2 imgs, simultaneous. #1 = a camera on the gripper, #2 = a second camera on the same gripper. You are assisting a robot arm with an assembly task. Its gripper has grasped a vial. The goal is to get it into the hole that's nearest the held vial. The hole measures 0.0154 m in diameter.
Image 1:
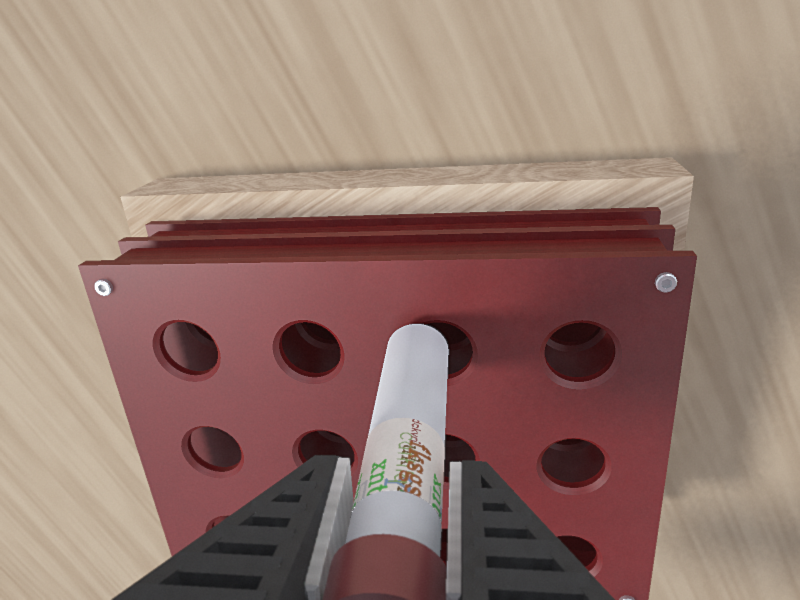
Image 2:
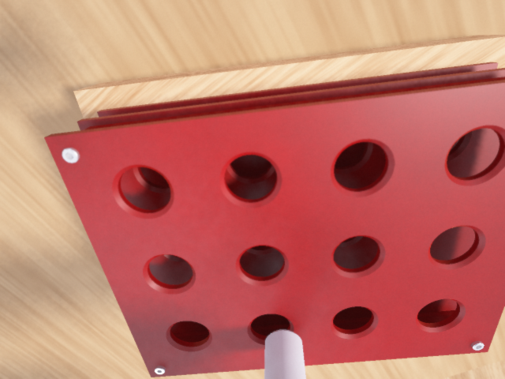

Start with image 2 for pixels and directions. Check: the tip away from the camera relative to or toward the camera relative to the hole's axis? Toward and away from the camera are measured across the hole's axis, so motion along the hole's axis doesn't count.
away

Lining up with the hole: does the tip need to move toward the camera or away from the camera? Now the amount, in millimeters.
toward, 3.0 mm

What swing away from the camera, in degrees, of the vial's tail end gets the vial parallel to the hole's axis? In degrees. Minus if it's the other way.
+2

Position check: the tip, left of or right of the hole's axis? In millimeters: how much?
right, 4.5 mm
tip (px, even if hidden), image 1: [417, 348]
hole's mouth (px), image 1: [439, 354]
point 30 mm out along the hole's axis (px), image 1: [424, 435]
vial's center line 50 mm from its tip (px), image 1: [396, 519]
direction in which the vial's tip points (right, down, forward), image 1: [0.09, -0.45, 0.89]
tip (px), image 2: [283, 341]
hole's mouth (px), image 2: [270, 330]
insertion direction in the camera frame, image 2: [0.00, -0.45, 0.89]
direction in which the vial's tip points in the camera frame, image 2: [0.05, -0.43, 0.90]
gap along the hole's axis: 2.7 mm
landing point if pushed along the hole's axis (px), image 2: [282, 334]
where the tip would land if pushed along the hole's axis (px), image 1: [419, 342]

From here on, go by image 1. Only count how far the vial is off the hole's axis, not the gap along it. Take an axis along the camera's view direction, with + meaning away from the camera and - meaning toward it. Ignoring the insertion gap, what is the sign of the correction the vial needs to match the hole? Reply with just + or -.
+

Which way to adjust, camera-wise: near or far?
Far.

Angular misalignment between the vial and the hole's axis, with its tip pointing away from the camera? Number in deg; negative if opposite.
-1

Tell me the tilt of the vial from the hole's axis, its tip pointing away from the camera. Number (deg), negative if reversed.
-1

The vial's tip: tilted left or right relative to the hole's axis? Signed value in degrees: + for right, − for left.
-3
